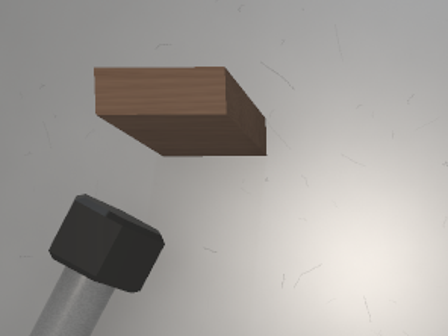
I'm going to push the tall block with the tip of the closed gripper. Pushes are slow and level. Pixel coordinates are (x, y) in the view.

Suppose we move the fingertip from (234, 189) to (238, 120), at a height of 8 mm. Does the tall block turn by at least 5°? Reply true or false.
true
